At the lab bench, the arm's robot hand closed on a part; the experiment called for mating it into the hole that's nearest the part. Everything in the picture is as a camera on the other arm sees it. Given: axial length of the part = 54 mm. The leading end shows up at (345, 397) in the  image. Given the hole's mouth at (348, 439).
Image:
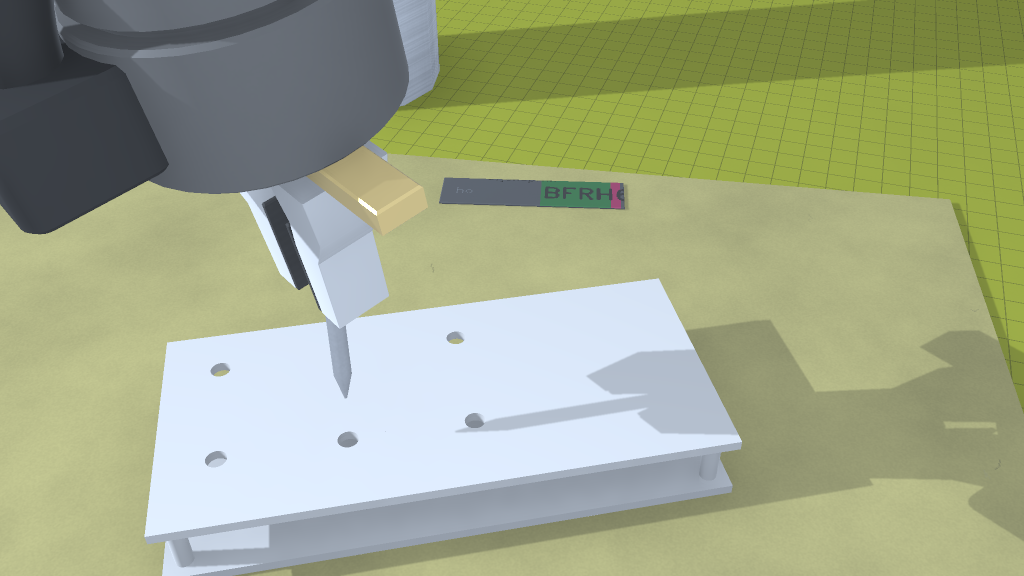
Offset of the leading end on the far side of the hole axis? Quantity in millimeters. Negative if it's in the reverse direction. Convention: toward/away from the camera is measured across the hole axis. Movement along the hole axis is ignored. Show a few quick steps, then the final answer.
Leading end at (345, 397), hole at (348, 439)
Gap along the axis ≈ 15.3 mm
Pushed straight in, it lands at (352, 437)
Its miss has a component of 1.6 px further from the camera
Scale that way ≈ 2.68 px/mm
Offset = 1.6 / 2.68 = 0.6 mm
Answer: 0.6
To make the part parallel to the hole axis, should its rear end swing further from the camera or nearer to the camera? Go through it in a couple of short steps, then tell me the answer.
Leading end at (345, 397)
20 mm back along its center line: (336, 330)
If it were straight, that would be at (336, 341)
The difference has a component of 13.6 px further from the camera
At about 2.58 px/mm, that's 13.6 / 2.58 = 5.3 mm
Its rear end leans asin(5.3 / 20) = 15° that way, so its leading end points nearer to the camera
Answer: nearer
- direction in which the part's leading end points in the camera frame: [0.05, 0.91, 0.40]
